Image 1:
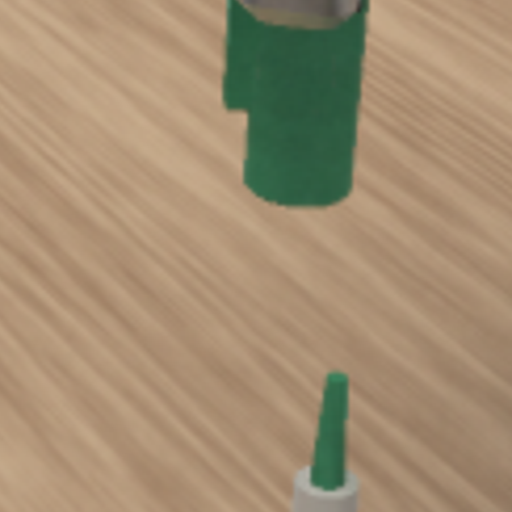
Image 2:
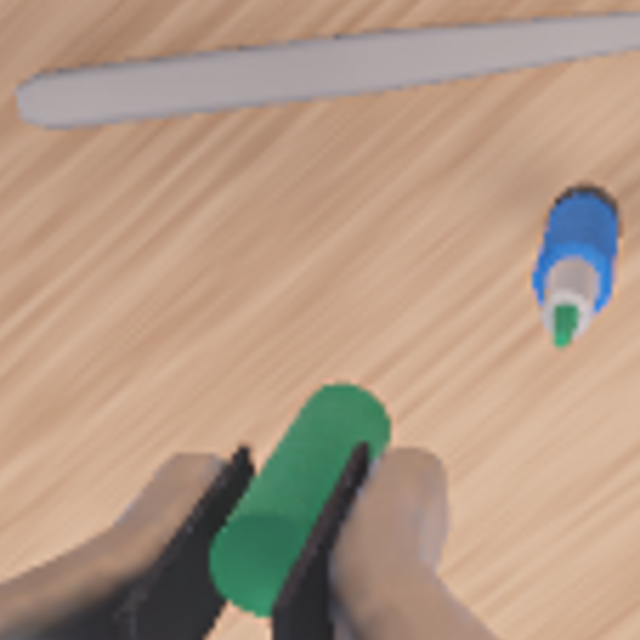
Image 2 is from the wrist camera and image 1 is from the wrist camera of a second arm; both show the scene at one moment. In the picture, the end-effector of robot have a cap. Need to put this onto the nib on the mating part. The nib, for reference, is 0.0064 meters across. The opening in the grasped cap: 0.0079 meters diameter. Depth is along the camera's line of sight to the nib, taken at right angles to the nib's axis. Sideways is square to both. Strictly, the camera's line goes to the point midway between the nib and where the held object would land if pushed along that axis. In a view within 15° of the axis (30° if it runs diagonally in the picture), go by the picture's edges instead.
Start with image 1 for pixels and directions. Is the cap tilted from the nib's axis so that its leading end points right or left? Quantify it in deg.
0°
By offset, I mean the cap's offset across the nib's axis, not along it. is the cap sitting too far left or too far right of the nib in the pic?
too far left
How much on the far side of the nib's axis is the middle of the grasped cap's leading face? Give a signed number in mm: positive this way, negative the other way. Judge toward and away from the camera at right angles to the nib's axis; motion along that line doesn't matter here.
23.7
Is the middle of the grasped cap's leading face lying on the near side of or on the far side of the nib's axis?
Far side
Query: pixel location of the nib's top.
(337, 376)
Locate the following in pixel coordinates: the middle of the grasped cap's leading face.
(297, 186)
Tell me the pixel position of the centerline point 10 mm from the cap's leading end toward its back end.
(305, 80)
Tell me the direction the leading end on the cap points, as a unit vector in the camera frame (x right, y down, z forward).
[-0.10, 0.77, 0.63]
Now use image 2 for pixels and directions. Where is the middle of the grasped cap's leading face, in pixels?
(345, 426)
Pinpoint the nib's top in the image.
(561, 340)
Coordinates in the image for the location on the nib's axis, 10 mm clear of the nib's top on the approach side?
(556, 367)
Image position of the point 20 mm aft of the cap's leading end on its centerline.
(306, 496)
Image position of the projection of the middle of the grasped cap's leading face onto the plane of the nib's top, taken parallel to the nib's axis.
(356, 406)
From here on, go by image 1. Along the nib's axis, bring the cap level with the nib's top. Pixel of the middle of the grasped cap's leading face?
(292, 252)
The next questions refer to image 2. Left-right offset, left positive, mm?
18.2 mm
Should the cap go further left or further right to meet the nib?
right
